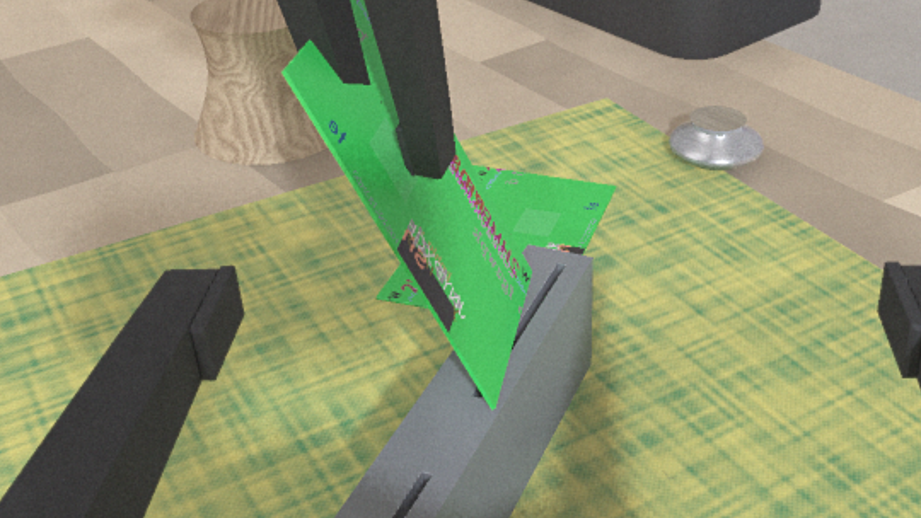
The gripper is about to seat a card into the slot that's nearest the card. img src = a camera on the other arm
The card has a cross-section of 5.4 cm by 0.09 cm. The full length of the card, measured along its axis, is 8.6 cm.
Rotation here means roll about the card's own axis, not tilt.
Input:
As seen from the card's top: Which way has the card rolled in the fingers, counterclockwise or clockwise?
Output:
Counterclockwise
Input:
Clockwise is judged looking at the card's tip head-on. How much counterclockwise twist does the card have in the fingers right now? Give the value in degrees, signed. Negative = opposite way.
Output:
-14
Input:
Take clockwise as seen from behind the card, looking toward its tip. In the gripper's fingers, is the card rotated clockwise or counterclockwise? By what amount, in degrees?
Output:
14 degrees counterclockwise
